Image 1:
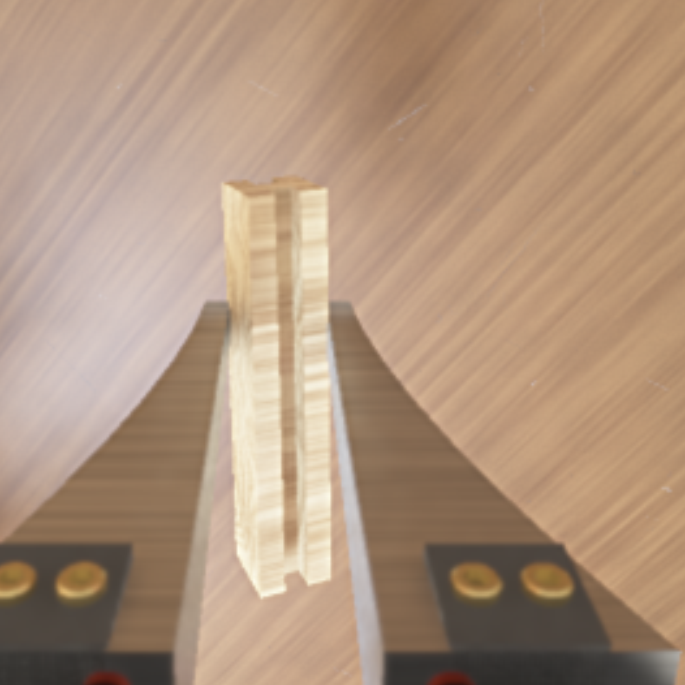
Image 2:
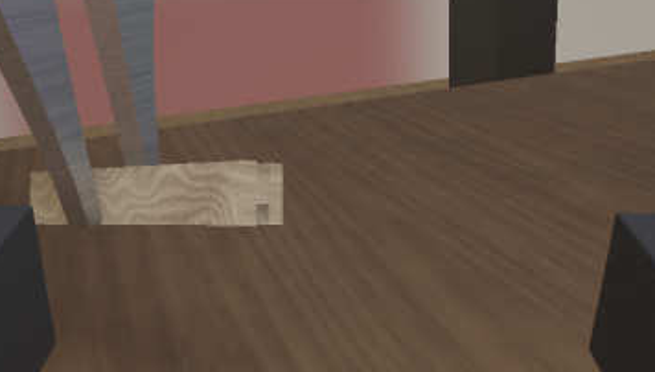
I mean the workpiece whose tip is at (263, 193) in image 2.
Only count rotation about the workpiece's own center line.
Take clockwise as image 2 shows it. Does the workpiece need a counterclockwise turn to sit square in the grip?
yes

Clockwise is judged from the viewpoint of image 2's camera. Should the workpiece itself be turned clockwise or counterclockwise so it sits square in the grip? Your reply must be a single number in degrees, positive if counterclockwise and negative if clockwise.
21

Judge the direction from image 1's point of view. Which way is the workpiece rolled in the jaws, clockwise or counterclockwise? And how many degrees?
21° counterclockwise
